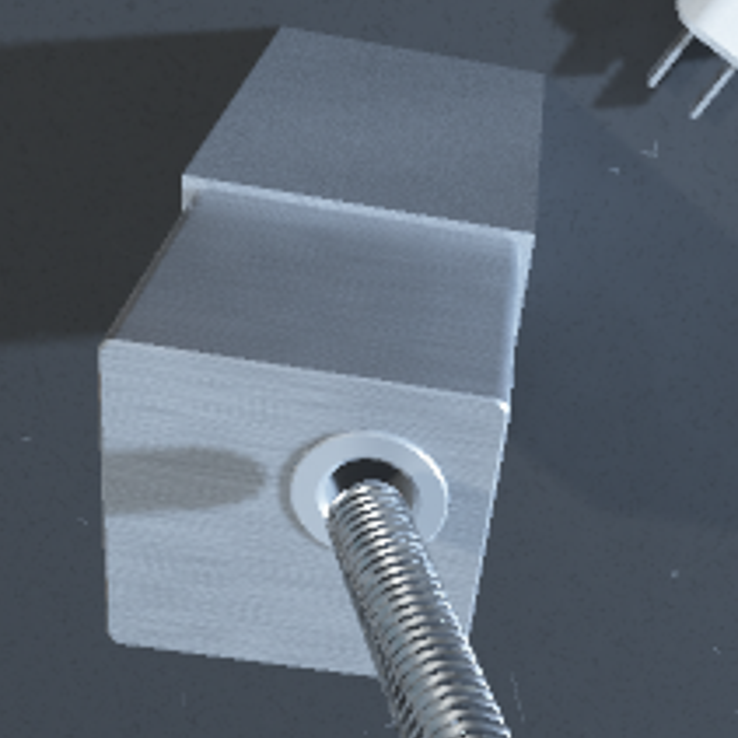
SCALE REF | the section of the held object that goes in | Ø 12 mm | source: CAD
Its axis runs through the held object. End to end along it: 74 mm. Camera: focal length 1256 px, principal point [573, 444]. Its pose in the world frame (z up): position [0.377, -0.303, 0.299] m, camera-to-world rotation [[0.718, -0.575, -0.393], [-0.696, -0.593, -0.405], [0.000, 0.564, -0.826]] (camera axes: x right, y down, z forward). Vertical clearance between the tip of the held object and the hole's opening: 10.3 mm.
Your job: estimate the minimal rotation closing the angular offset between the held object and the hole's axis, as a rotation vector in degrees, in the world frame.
[-13, -16, 0]

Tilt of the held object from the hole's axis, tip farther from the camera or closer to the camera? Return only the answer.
Farther

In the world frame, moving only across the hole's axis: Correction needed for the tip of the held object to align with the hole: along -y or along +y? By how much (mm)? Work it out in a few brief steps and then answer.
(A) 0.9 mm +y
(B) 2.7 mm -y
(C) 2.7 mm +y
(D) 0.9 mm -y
Move right ≈ 0.0 mm, along [0.51, -0.86, 0.00]
Move farther from the camera ≈ 5.3 mm, along [-0.86, -0.51, 0.00]
y: 0.0 × -0.86 + 5.3 × -0.51 = -2.7 mm
Answer: B

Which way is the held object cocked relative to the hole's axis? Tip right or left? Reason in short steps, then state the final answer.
Tip at [365, 513]
30 mm back along its center line: [418, 646]
If it were straight, that would be at [332, 662]
The difference has a component of 80.6 px right
At about 8.13 px/mm, that's 80.6 / 8.13 = 9.9 mm
Its back end leans asin(9.9 / 30) = 19° that way, so its tip points left
Answer: Left

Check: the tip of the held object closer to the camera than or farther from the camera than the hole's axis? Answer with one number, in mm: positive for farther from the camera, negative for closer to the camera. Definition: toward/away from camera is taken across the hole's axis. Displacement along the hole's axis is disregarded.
-5.3

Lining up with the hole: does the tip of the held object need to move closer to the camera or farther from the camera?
Farther

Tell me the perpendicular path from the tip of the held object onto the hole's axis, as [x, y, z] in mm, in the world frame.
[-4.5, -2.7, 0.0]

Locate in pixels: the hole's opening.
[368, 499]

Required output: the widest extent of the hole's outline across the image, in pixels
90

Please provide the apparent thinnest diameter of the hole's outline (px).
70

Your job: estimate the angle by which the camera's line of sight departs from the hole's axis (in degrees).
38

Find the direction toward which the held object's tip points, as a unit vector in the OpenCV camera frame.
[-0.35, -0.51, 0.79]

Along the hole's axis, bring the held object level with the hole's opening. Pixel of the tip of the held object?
[375, 472]
